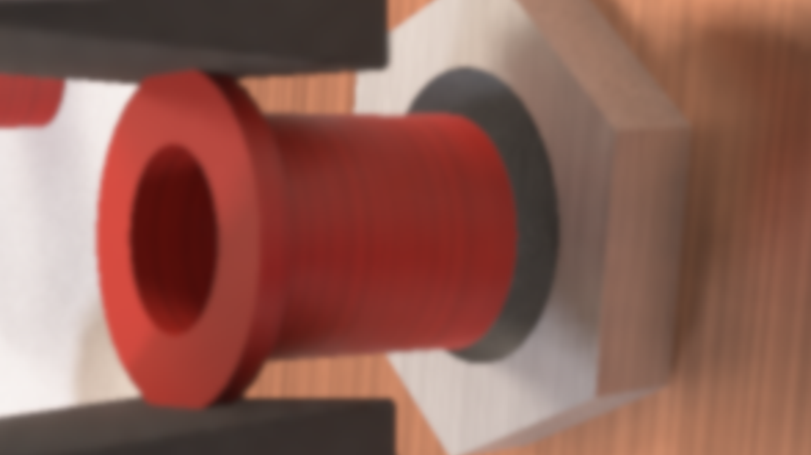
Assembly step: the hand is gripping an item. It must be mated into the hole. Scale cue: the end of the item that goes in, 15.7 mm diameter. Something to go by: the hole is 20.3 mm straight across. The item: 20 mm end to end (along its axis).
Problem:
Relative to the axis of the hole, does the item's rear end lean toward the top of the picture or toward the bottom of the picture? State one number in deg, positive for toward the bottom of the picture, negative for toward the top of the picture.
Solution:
-3

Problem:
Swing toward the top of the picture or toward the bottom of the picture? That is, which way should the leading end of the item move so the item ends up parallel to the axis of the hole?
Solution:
Up

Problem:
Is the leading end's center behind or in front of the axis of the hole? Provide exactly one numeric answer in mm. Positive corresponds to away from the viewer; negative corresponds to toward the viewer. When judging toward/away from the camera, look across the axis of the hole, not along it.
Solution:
-0.1

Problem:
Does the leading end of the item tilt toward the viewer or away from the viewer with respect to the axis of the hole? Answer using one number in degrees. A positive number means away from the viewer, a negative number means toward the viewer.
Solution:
0

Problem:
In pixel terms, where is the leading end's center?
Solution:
[447, 231]

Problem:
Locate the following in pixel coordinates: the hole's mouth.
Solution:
[468, 215]

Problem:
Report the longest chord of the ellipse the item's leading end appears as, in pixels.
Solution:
233

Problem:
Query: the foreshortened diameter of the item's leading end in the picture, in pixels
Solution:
132

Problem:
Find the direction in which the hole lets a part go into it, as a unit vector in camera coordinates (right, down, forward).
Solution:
[0.74, -0.04, 0.67]

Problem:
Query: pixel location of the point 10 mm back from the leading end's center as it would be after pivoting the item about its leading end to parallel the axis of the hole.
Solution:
[317, 243]

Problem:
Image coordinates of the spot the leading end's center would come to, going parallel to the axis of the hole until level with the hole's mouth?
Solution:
[470, 229]
